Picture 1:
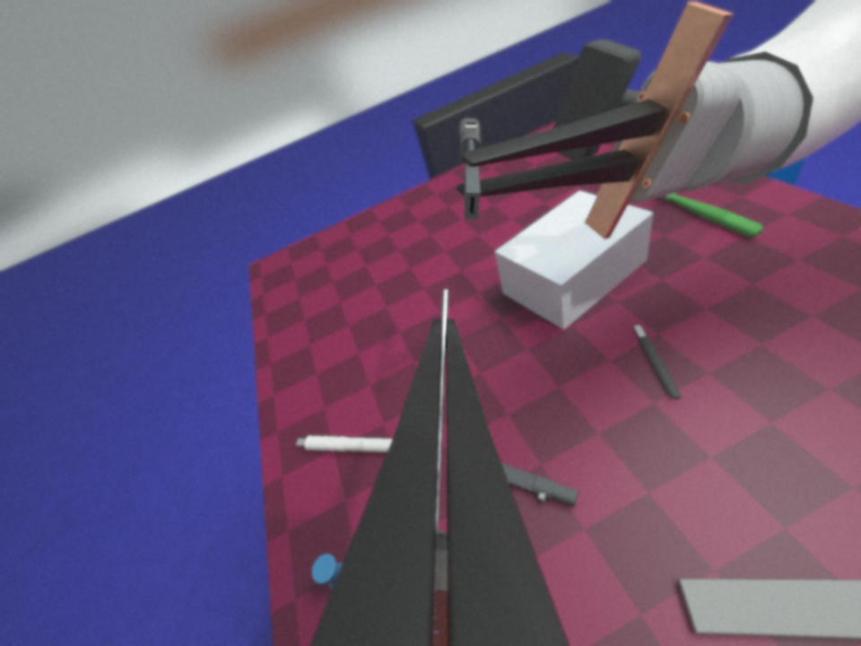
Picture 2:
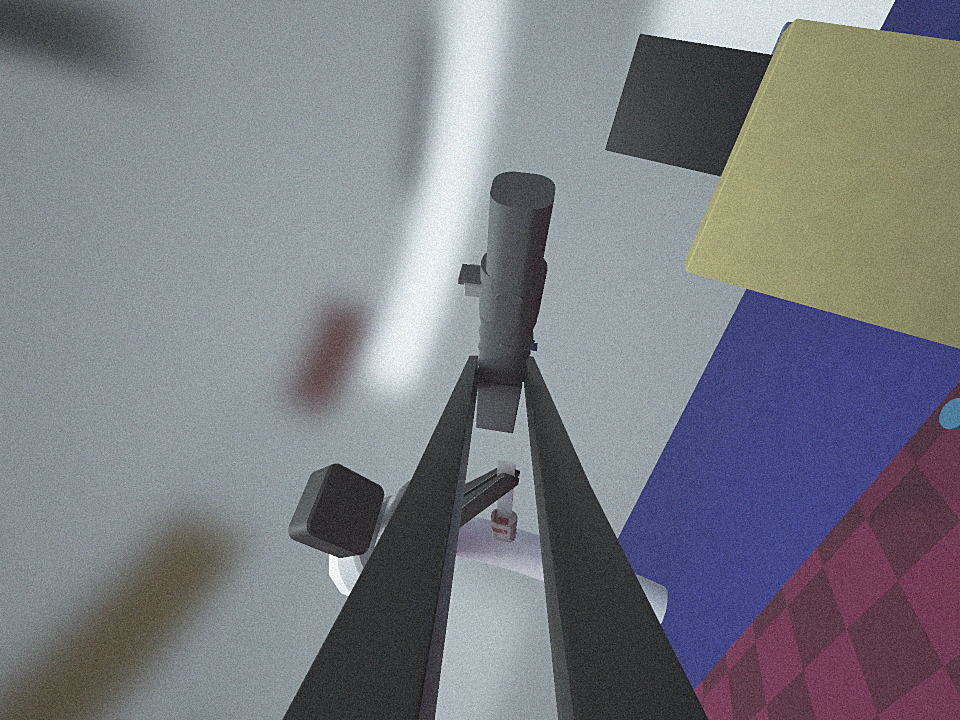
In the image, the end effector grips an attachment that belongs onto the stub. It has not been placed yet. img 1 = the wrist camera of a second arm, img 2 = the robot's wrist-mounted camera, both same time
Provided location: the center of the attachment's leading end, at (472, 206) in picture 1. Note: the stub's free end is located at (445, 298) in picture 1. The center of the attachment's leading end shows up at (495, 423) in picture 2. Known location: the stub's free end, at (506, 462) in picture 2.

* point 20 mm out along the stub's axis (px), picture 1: (447, 256)
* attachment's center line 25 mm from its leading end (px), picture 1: (470, 175)
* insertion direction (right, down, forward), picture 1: [-0.06, 0.75, -0.66]
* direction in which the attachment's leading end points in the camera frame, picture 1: [-0.05, 0.71, -0.70]
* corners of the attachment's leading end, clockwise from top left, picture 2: (478, 413), (515, 418), (513, 434), (475, 428)
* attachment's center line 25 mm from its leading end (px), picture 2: (501, 375)
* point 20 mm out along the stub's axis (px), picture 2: (507, 438)
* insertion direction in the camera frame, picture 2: [0.03, 0.61, 0.80]
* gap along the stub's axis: 45 mm
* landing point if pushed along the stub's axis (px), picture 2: (495, 481)
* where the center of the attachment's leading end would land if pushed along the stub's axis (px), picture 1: (474, 291)
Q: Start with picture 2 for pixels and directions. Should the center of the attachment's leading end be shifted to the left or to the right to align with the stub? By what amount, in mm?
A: 4 mm right
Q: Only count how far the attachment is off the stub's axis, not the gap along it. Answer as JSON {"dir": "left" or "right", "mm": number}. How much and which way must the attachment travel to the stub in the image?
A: {"dir": "right", "mm": 4}
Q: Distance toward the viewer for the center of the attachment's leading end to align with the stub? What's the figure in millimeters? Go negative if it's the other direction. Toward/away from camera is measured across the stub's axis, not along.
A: -8
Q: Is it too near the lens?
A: Yes
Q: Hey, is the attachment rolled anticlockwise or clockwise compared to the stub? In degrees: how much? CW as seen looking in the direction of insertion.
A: 1° anticlockwise
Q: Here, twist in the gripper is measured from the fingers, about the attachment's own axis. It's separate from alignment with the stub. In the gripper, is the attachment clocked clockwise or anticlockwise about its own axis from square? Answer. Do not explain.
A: clockwise
